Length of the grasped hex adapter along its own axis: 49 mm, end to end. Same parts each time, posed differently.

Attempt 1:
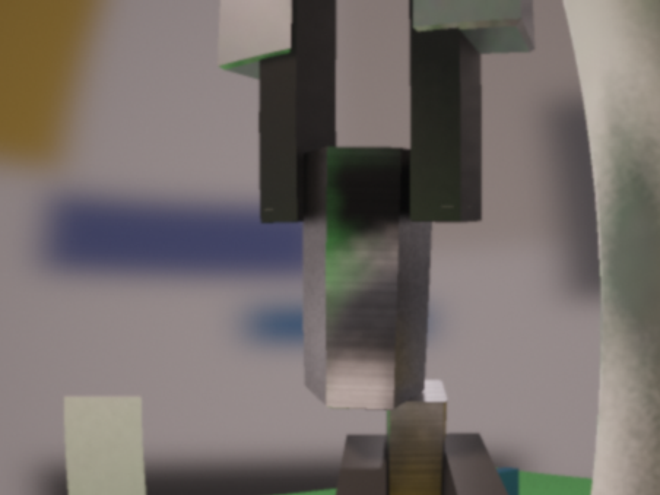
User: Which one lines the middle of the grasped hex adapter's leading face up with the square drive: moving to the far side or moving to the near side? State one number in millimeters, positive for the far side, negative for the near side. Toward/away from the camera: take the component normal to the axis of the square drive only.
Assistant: 0.4
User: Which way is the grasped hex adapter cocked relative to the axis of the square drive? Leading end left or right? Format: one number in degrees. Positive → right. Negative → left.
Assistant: -2
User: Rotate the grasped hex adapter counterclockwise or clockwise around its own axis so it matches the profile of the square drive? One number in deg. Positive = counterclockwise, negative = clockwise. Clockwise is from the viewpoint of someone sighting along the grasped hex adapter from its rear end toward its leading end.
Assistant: 2
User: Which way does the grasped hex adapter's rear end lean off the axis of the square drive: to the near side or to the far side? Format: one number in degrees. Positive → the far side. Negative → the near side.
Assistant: 0
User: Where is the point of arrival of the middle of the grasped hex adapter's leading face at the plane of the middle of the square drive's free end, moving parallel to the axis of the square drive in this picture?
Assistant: [364, 391]

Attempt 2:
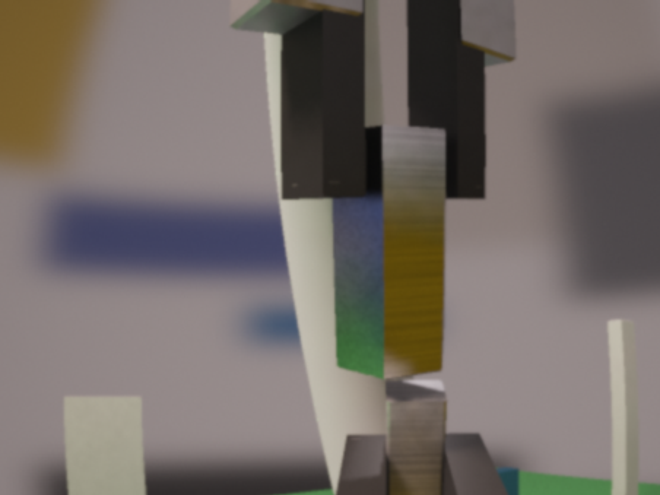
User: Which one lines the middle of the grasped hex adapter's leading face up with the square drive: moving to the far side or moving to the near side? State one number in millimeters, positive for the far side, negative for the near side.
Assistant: -5.4
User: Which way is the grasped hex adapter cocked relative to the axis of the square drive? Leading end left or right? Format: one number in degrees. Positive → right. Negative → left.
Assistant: 0
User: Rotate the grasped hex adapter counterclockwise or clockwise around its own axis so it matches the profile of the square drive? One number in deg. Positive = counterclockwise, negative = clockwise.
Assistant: -22
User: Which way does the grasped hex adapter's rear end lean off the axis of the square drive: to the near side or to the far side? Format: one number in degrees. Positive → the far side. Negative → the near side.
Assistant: 0
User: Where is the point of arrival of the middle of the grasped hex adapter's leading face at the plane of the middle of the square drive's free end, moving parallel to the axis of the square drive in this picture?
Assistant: [392, 382]

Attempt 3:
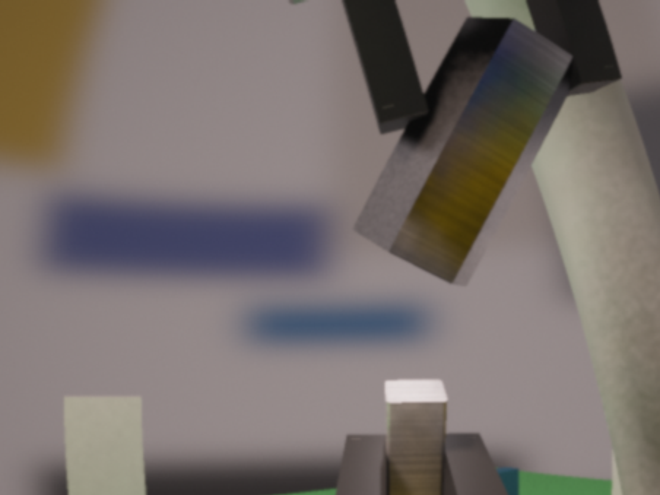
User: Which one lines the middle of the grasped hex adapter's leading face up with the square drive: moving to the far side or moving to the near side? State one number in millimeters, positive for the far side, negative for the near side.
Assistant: 2.1
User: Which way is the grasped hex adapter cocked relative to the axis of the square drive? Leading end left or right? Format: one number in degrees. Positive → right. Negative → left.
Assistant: -27
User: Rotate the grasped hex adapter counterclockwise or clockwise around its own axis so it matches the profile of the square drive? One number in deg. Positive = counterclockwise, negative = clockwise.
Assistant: -7
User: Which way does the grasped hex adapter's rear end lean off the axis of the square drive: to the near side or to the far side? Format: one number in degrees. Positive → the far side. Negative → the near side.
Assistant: 2
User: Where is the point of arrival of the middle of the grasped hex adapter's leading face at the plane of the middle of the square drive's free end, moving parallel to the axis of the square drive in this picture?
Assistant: [409, 394]

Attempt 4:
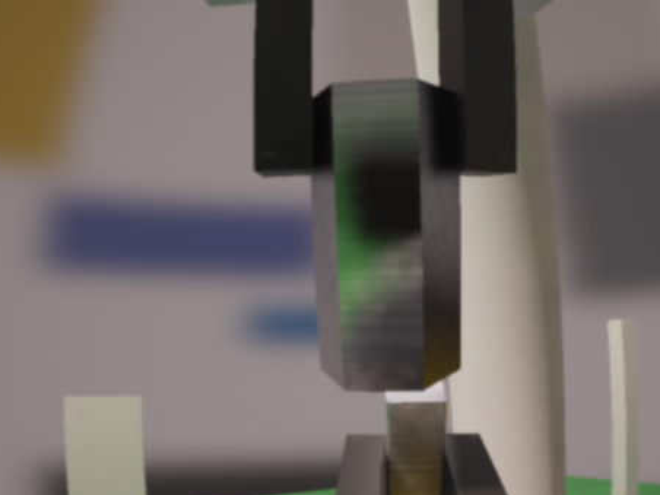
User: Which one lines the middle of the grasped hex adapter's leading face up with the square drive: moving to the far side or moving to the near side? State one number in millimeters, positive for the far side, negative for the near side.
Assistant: 14.6
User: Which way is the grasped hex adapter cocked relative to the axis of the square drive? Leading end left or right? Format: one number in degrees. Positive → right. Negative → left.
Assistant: 1
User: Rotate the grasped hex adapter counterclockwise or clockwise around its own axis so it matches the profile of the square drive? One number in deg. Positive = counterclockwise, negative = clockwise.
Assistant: 6
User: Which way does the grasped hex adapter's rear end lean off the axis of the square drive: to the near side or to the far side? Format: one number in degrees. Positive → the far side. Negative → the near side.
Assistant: 1
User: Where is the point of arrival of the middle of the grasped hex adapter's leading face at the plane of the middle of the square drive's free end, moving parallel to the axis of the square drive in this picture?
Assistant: [390, 418]

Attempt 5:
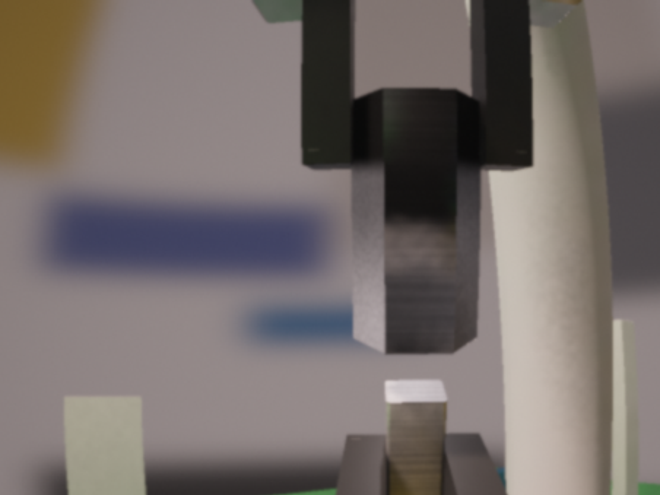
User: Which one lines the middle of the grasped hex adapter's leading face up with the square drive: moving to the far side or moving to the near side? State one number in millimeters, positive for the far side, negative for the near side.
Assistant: 0.0
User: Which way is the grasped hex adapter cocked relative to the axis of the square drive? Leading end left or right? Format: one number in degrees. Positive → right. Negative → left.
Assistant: 0
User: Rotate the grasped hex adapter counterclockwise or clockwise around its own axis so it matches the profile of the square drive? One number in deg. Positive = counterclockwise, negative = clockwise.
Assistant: 0
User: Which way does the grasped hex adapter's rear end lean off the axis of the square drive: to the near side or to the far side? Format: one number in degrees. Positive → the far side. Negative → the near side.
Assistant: 0
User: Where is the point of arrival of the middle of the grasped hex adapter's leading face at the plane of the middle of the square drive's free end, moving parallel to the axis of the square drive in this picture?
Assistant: [415, 390]
